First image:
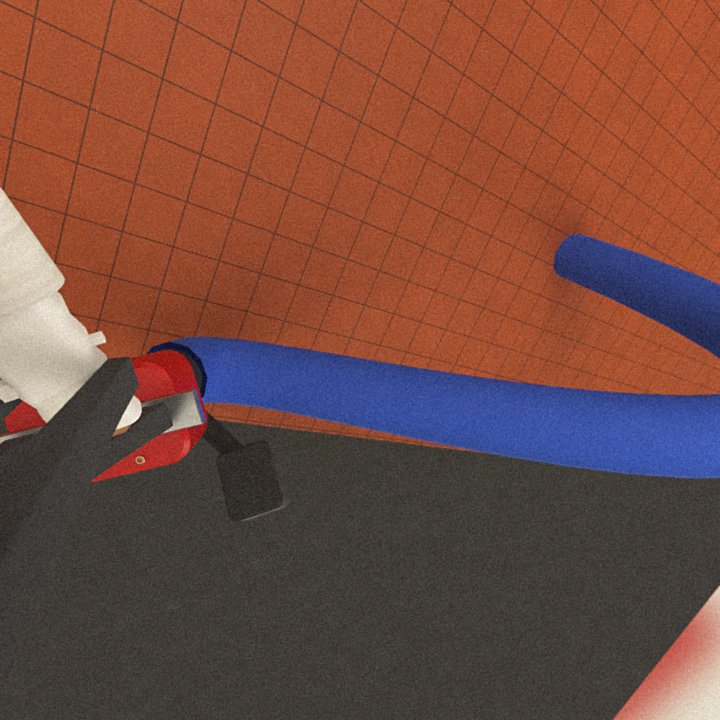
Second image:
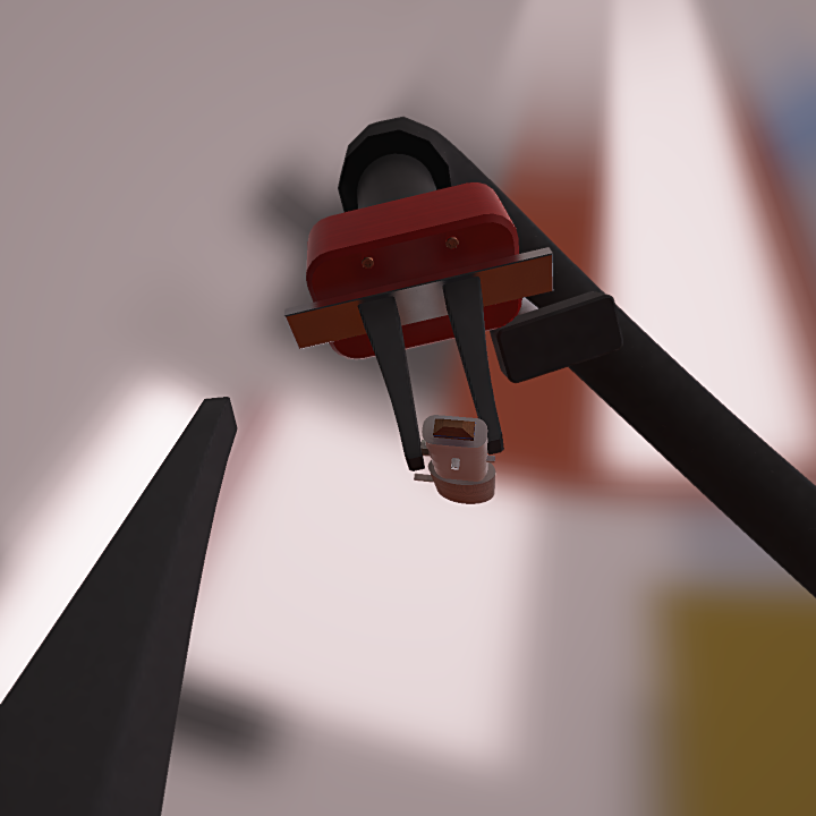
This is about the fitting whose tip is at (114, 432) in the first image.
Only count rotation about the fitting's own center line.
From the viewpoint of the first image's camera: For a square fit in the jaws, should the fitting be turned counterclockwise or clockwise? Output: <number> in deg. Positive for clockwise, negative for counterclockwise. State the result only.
18

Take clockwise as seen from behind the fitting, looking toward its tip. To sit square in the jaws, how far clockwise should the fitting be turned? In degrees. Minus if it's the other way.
18

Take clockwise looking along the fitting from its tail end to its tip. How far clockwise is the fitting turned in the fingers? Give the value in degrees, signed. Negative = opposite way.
-18
